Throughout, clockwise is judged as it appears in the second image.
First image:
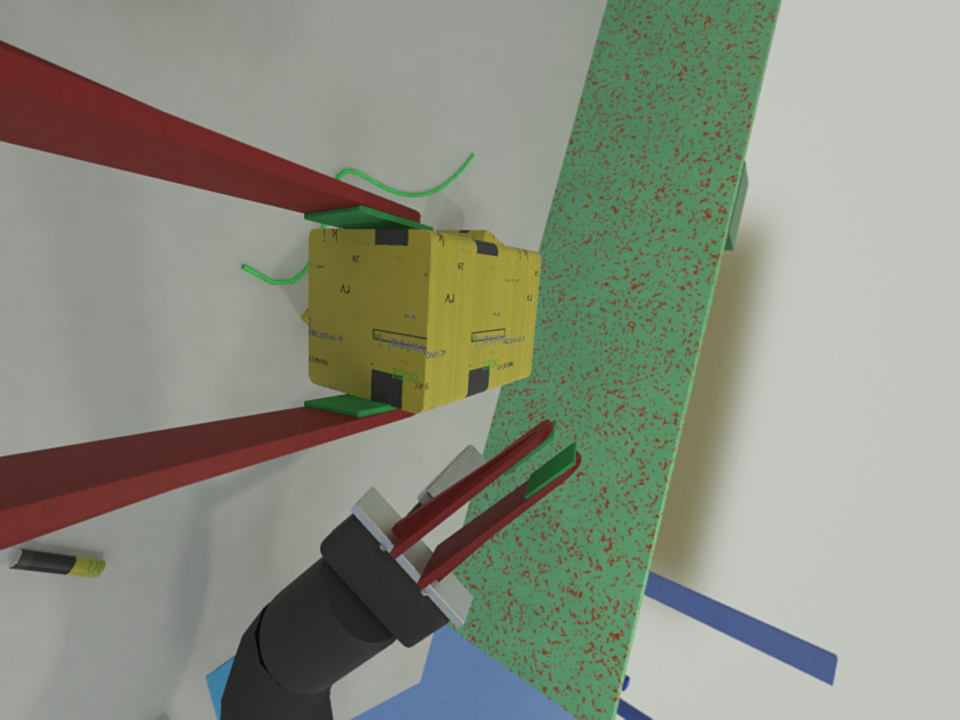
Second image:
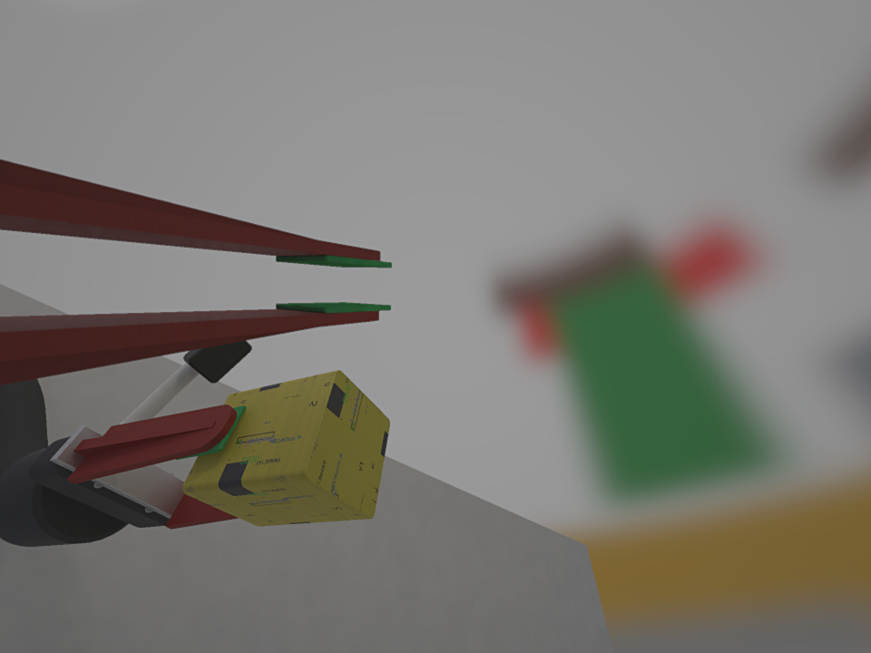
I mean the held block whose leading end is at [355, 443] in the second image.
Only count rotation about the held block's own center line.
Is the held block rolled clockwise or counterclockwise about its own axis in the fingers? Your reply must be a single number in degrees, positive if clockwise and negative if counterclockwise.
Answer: -5
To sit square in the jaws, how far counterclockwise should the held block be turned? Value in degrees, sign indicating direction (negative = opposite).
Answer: -5
